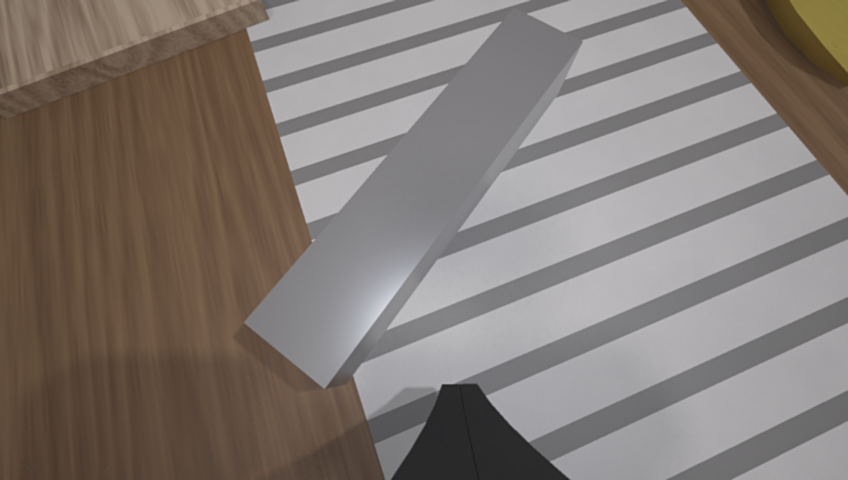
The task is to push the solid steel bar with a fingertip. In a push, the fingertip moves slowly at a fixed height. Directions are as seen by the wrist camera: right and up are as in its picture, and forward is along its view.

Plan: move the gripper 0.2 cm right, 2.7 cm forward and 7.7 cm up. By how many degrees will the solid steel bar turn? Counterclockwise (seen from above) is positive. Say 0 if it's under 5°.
0

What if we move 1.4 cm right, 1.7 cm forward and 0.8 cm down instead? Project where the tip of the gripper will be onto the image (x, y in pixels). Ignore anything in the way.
[495, 398]

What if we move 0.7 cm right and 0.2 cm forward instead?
[480, 392]

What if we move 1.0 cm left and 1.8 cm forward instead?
[427, 373]

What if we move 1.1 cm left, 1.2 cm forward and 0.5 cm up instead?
[423, 364]

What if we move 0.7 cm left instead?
[434, 395]
